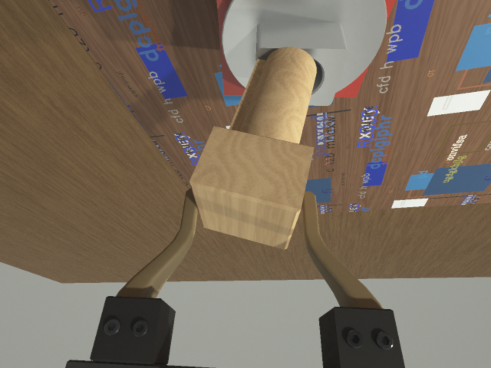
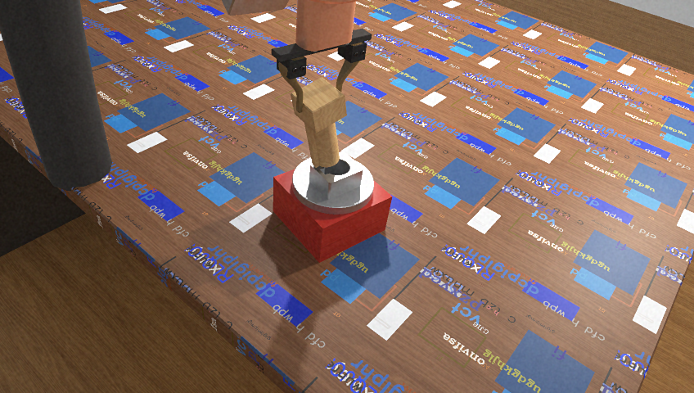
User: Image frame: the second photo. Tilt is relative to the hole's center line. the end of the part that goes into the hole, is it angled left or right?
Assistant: right
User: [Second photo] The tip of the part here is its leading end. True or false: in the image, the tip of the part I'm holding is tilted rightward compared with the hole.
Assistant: True
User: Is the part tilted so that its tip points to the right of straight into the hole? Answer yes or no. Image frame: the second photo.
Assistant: yes
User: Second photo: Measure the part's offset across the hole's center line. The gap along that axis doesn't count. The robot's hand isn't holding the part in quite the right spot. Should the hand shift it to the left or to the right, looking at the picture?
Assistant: It should shift it to the right.
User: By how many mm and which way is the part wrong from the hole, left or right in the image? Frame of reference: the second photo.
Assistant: 11 mm left
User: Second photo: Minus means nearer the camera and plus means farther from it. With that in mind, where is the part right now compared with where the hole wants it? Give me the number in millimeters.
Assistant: +5 mm
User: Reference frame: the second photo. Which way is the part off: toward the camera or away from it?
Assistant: Away from the camera, 5 mm.
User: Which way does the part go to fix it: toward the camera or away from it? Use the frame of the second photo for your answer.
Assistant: Toward the camera, 5 mm.
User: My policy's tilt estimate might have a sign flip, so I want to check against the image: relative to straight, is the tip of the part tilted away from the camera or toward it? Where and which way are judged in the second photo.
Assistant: The tip is tilted away from the camera.
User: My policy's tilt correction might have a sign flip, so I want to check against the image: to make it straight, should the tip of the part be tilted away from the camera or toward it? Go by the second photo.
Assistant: The tip should be tilted toward the camera.
